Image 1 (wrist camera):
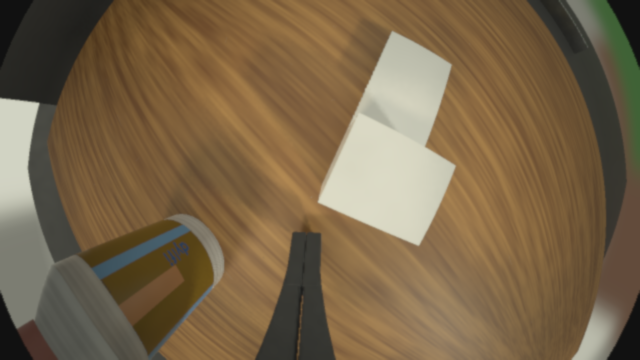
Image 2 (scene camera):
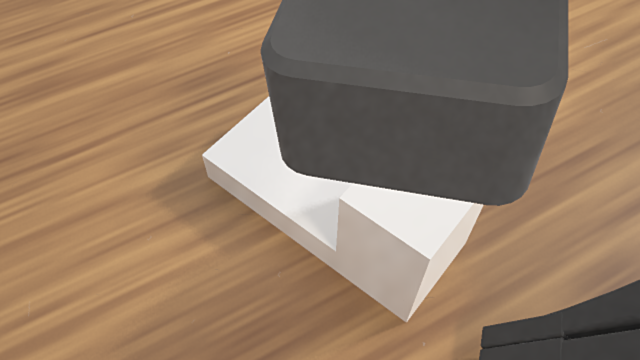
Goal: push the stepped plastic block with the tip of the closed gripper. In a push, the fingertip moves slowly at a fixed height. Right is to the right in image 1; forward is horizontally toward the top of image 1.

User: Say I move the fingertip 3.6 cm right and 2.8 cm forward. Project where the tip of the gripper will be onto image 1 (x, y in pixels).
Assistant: (376, 187)

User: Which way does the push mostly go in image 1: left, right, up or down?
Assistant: right

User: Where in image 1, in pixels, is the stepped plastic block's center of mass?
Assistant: (388, 141)

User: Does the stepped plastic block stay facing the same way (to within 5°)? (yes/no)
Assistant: no

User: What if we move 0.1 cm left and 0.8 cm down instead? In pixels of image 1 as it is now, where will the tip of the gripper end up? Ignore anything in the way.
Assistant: (306, 234)
